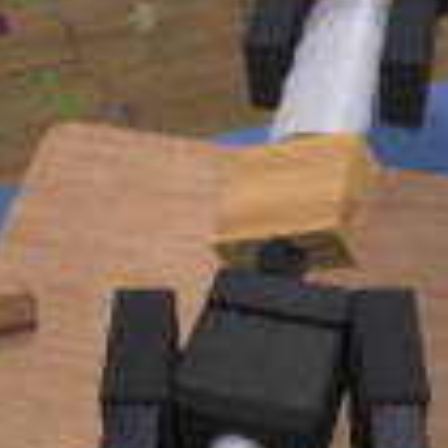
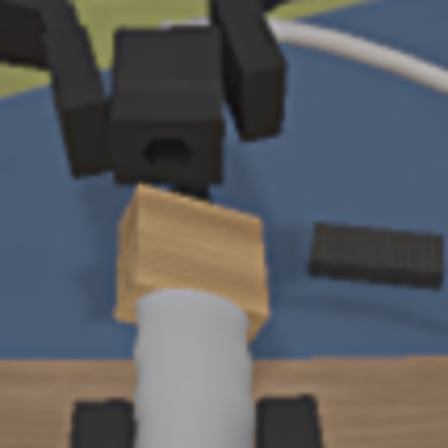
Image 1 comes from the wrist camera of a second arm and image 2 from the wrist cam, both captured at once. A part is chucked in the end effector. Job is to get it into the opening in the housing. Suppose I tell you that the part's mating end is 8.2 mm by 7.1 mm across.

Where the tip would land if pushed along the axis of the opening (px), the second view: [189, 157]
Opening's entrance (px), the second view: [167, 154]
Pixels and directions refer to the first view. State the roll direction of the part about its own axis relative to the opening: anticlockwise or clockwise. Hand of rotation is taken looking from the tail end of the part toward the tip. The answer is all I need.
Clockwise
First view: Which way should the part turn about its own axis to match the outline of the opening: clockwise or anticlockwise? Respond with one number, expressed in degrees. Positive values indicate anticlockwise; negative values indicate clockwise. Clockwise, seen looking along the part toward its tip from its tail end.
23
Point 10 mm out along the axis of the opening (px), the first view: [301, 277]
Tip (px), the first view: [275, 283]
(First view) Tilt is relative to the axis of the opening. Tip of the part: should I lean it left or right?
Left.
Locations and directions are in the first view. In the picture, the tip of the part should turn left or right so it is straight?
left
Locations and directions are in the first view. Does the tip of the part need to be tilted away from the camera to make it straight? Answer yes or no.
no
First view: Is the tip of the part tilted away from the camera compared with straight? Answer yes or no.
yes
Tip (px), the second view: [189, 197]
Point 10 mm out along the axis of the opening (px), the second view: [167, 201]
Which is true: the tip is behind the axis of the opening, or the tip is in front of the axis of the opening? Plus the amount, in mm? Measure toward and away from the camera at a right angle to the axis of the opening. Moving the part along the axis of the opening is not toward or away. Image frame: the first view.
Behind, 1.7 mm
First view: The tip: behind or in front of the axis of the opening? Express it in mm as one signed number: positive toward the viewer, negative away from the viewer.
-1.7
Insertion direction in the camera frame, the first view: [-0.25, 0.53, -0.81]
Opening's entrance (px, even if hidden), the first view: [285, 323]
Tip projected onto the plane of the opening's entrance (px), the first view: [260, 323]
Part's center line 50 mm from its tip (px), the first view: [337, 63]
